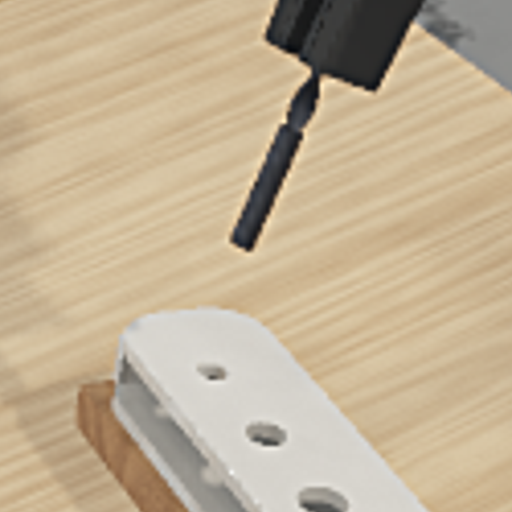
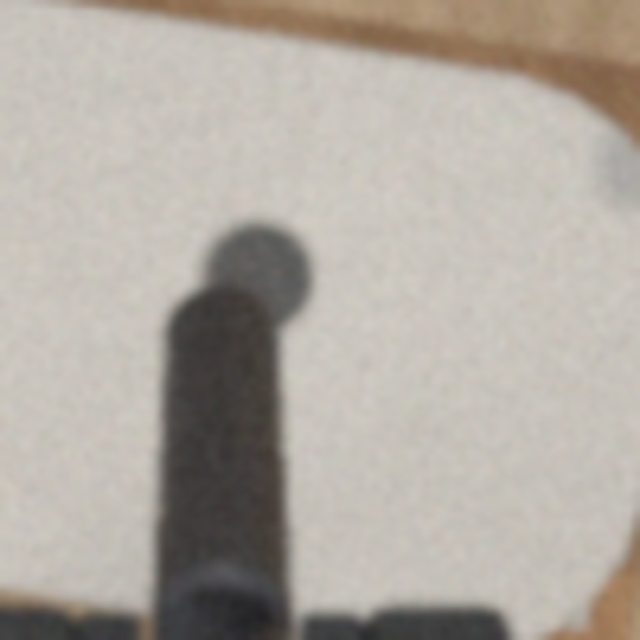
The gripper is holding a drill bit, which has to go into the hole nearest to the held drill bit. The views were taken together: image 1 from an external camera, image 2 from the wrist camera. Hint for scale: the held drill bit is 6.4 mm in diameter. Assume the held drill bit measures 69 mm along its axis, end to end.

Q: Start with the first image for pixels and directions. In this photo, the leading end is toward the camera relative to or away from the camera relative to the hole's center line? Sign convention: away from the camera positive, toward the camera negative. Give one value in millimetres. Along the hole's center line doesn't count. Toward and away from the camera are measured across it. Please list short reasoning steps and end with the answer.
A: Leading end at [240, 246], hole at [213, 370]
Gap along the axis ≈ 34.9 mm
Pushed straight in, it lands at [216, 369]
Its miss has a component of 1.4 px away from the camera
Scale that way ≈ 2.08 px/mm
Offset = 1.4 / 2.08 = 0.7 mm
Answer: 0.7
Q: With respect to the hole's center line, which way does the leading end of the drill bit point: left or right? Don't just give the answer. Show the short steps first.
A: Leading end at [240, 246]
30 mm back along its center line: [291, 132]
If it were straight, that would be at [262, 134]
The difference has a component of 28.4 px right
At about 4.25 px/mm, that's 28.4 / 4.25 = 6.7 mm
Its rear end leans asin(6.7 / 30) = 13° that way, so its leading end points left
Answer: Left
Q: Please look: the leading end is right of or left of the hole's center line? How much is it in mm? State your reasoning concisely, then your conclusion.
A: Leading end at [240, 246], hole at [213, 370]
Gap along the axis ≈ 34.9 mm
Pushed straight in, it lands at [216, 369]
Its miss has a component of 3.1 px right
Scale that way ≈ 4.04 px/mm
Offset = 3.1 / 4.04 = 0.8 mm
Answer: Right, 0.8 mm
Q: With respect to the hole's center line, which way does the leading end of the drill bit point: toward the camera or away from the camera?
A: Toward
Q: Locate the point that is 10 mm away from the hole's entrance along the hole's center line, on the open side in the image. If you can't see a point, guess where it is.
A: [220, 335]
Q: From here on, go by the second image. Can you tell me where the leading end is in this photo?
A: [222, 332]
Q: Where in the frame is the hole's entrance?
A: [258, 278]
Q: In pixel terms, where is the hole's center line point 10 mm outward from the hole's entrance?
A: [249, 287]
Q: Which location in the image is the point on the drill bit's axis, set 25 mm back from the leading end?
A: [222, 565]
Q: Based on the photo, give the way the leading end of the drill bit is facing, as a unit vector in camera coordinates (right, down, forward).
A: [0.00, -0.43, 0.90]
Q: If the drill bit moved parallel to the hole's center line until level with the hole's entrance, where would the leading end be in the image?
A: [258, 293]
